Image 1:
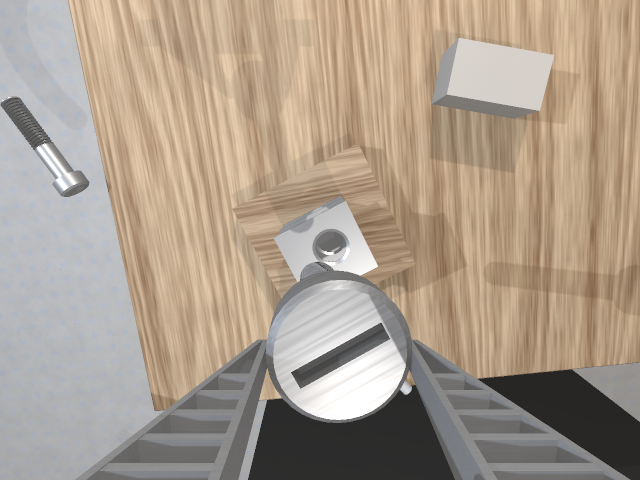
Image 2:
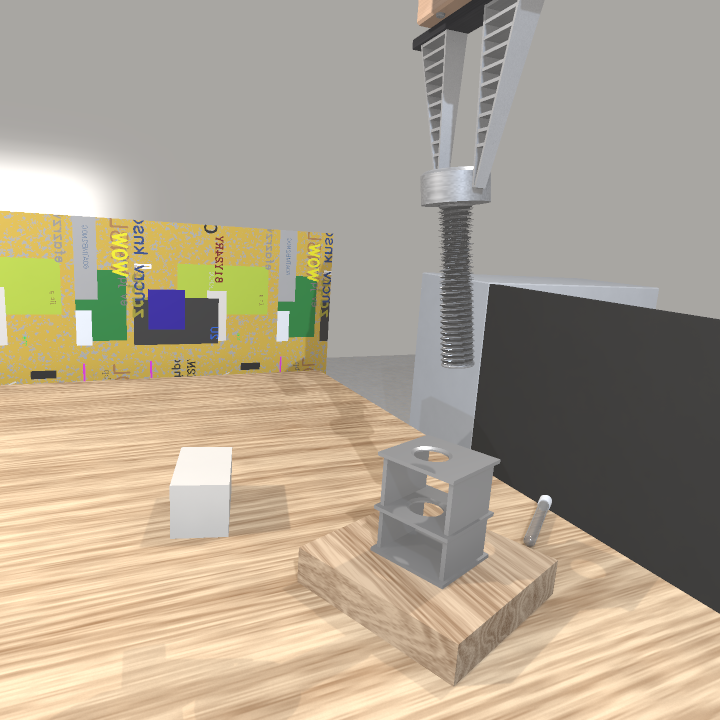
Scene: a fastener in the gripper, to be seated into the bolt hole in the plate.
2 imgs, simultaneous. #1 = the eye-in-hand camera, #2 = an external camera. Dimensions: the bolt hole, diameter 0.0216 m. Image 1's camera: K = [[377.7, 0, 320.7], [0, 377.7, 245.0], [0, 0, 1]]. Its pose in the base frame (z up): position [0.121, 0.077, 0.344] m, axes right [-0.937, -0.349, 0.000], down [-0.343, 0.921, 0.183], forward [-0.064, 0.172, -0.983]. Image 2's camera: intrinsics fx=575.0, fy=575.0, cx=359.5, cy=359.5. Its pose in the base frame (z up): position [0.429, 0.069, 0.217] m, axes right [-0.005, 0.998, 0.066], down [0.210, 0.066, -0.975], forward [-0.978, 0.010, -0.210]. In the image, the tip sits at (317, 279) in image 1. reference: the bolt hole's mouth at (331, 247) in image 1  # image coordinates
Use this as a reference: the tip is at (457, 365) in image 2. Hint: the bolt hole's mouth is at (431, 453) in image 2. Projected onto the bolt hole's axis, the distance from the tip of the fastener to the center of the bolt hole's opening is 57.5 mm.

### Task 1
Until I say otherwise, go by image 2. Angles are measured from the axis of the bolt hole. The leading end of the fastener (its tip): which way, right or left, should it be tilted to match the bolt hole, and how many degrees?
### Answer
Left, 6°
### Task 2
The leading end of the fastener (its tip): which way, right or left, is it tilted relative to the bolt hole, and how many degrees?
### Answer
Right, 6°
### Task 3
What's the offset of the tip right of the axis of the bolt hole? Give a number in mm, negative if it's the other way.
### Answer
+10
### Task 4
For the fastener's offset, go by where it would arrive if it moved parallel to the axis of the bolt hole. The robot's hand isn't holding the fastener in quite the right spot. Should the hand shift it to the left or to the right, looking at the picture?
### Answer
It should shift it to the left.
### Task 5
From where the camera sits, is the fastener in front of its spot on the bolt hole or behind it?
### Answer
in front
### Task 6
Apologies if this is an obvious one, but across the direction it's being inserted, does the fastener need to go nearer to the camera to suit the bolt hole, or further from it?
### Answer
further
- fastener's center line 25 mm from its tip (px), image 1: (320, 288)
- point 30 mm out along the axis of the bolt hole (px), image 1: (332, 256)
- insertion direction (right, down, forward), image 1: [0.00, -0.18, 0.98]
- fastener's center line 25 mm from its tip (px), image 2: (457, 322)
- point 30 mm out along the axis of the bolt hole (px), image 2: (436, 406)
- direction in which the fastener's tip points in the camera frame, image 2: [0.04, 0.98, 0.19]
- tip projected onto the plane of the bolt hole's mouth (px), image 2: (447, 458)
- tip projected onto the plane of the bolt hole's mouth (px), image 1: (318, 256)
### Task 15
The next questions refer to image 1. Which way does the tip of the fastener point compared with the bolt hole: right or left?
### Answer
Left
